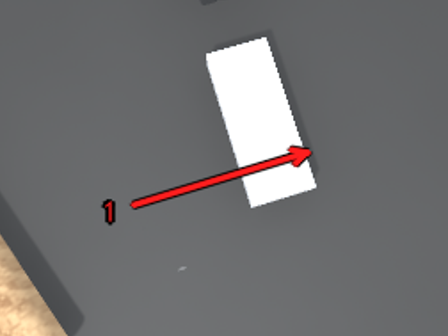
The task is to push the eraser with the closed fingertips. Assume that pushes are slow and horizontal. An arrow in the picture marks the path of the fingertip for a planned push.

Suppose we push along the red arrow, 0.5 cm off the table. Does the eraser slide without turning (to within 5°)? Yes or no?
No

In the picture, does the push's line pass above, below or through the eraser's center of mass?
Below it

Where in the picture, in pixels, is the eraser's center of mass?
[258, 122]

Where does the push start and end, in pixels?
From [133, 204] to [307, 152]
